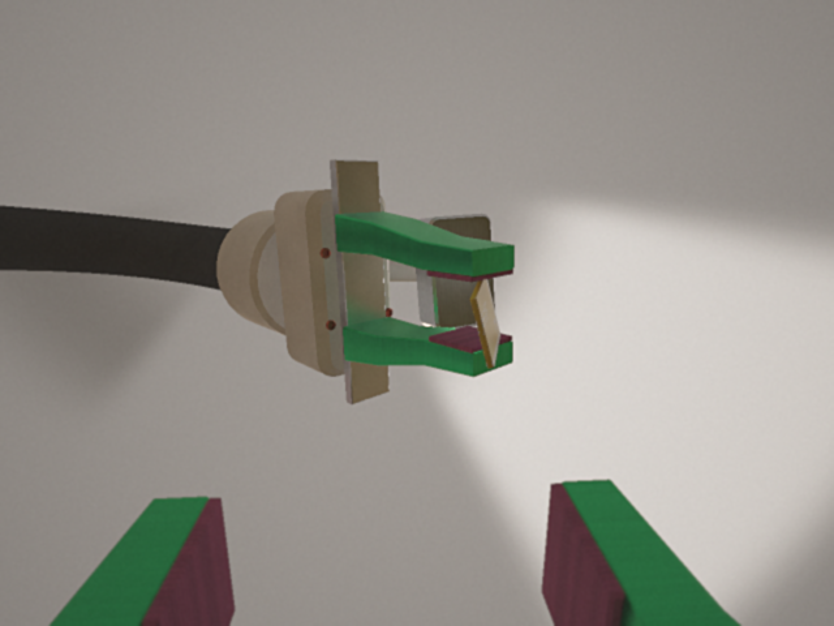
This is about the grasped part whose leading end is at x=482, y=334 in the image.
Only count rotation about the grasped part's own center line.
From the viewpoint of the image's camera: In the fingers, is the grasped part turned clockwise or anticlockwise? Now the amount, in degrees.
anticlockwise, 12.9°
